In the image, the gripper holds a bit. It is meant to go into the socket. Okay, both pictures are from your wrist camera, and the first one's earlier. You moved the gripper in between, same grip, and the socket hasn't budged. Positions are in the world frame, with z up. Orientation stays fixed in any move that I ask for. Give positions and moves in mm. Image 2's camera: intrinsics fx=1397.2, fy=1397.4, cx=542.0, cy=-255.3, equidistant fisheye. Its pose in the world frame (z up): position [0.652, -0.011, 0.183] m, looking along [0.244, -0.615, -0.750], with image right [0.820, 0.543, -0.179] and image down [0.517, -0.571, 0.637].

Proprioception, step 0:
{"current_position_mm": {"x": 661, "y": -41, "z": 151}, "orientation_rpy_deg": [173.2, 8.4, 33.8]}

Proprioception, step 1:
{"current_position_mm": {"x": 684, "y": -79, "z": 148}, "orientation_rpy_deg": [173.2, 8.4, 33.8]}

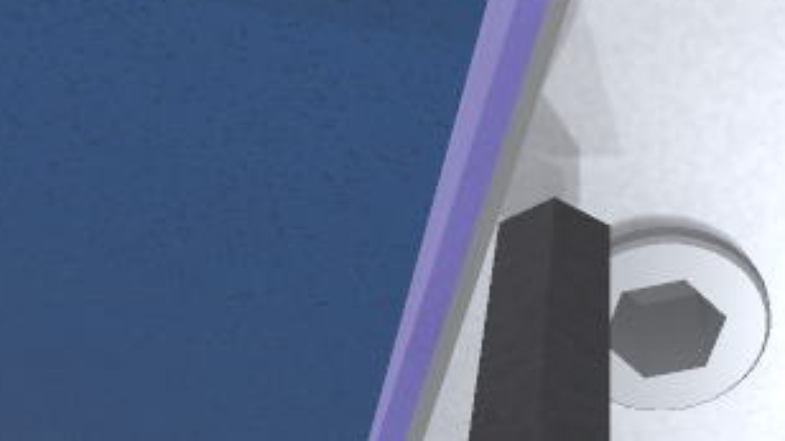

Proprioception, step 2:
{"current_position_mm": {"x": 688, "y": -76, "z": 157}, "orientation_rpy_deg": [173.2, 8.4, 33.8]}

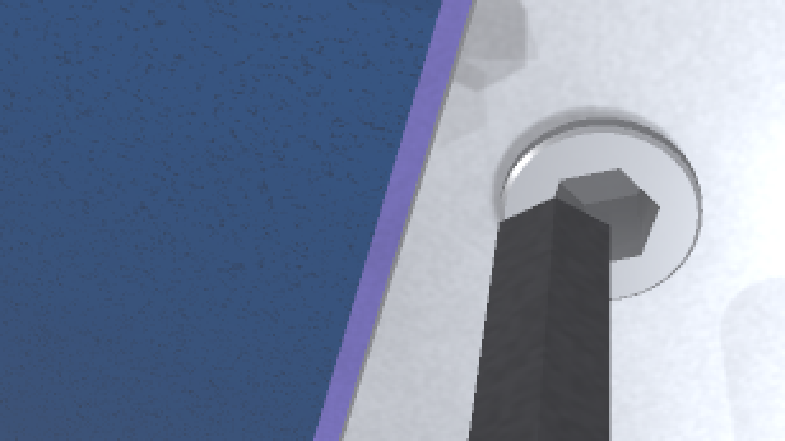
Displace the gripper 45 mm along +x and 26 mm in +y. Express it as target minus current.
{"x": 45, "y": 26, "z": 0}
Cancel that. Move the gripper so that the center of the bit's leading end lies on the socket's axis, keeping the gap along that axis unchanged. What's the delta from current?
{"x": 5, "y": -1, "z": 1}
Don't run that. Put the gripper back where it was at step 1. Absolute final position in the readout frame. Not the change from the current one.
{"x": 684, "y": -79, "z": 148}
